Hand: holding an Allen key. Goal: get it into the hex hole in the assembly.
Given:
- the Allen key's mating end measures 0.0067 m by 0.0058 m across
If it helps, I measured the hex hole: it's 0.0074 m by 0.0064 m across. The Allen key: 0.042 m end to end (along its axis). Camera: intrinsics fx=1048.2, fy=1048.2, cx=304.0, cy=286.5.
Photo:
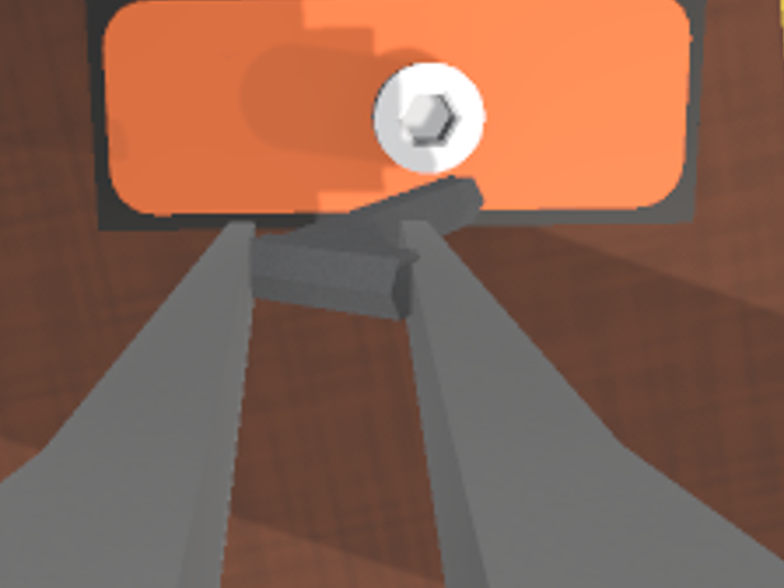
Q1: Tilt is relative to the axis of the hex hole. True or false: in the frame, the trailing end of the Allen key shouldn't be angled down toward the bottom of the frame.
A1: True

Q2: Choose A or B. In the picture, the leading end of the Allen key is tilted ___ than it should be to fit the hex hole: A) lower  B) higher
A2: B

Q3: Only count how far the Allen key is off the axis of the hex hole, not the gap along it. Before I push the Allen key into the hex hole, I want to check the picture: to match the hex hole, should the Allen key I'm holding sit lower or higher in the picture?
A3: higher

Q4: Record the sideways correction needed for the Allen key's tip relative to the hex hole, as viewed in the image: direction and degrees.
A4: Left, 33.2°

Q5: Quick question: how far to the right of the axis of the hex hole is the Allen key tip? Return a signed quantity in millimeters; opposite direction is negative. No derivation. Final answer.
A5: 3.2

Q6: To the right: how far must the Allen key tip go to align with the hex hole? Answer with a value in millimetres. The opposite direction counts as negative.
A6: -3.2
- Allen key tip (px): (462, 198)
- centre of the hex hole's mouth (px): (429, 118)
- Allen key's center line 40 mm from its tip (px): (278, 272)
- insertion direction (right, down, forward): [0.02, -0.20, 0.98]
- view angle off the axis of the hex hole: 6.2 degrees
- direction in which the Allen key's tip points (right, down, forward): [0.56, -0.24, 0.79]

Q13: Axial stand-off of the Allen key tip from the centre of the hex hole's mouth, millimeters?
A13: Unclear from nearly end-on: probably 11 to 26 mm. A side view would settle it.
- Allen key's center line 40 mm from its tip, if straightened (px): (520, 252)
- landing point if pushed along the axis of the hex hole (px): (450, 187)
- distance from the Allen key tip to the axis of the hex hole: 9.9 mm
